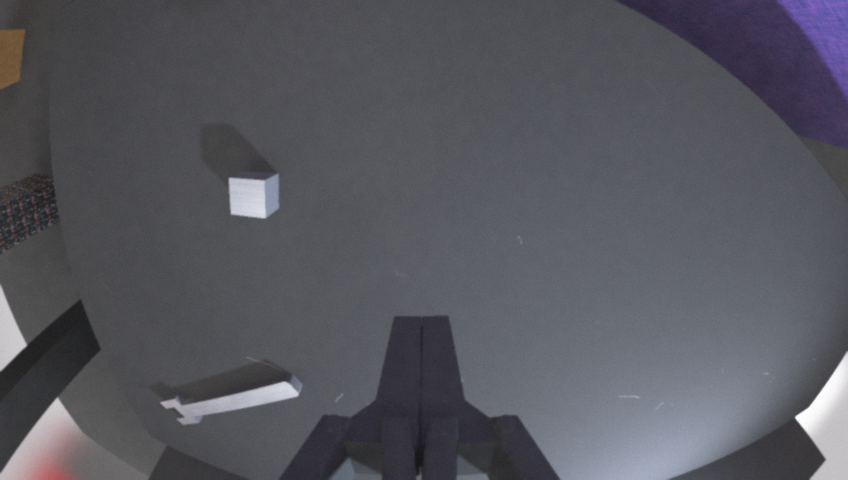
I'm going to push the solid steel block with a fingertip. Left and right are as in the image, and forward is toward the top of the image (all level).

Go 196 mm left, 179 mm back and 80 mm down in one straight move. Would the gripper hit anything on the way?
Yes
